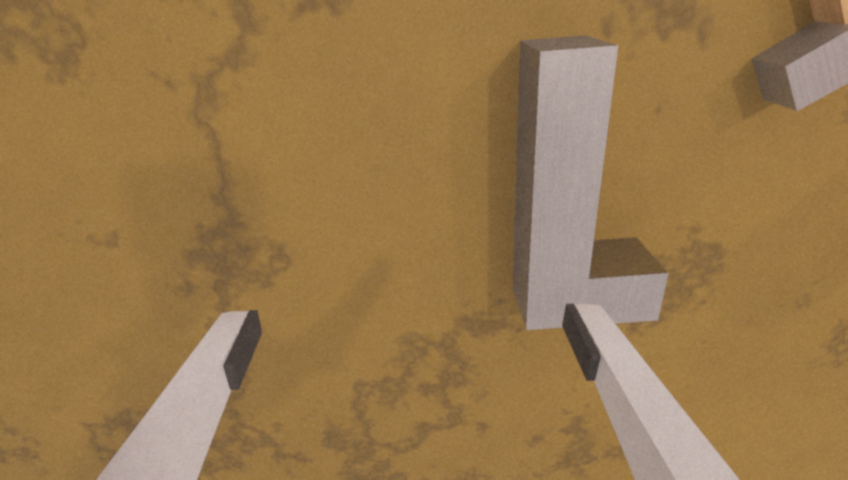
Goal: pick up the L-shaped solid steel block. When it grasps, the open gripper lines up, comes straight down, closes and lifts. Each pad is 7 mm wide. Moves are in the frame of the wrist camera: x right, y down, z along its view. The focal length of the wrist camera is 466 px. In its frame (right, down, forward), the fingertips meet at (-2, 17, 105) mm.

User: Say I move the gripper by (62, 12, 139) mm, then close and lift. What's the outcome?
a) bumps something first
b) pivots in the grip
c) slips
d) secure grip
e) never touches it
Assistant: a

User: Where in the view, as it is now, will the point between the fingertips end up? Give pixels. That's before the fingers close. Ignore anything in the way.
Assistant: (537, 296)
